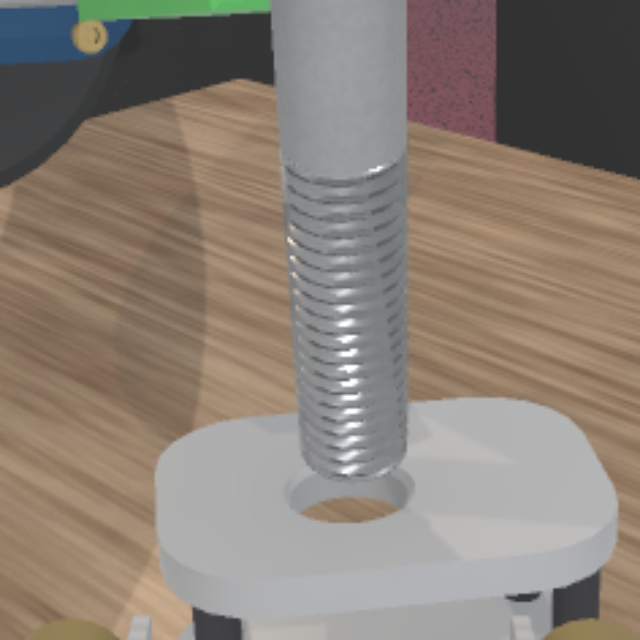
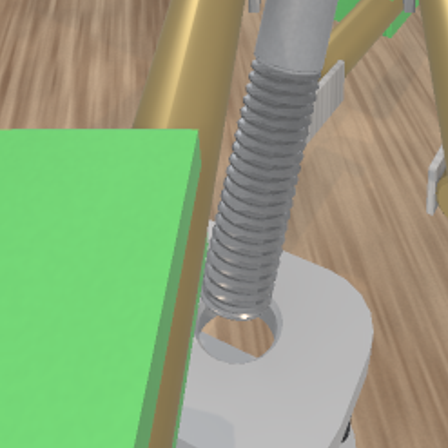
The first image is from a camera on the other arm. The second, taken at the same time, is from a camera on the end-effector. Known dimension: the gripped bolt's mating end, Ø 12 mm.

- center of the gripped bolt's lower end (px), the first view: (354, 447)
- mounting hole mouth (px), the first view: (348, 489)
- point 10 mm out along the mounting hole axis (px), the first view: (345, 406)
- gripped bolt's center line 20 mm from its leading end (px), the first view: (348, 301)
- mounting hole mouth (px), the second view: (238, 321)
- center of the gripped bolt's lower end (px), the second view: (234, 297)
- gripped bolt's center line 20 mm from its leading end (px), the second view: (262, 172)
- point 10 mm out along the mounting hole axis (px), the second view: (243, 269)
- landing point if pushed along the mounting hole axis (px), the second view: (231, 322)
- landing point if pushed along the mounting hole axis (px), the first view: (355, 485)
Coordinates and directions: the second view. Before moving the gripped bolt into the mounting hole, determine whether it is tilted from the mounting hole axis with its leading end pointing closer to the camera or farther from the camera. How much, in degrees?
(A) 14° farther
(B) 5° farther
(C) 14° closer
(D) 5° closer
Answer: C
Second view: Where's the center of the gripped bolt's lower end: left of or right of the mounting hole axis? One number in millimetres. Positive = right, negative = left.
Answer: -1.0
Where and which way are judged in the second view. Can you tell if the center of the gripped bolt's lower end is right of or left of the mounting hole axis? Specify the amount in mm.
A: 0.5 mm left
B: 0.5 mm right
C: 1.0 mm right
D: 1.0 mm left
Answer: D
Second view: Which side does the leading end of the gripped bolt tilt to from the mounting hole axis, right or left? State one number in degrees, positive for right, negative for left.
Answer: -8
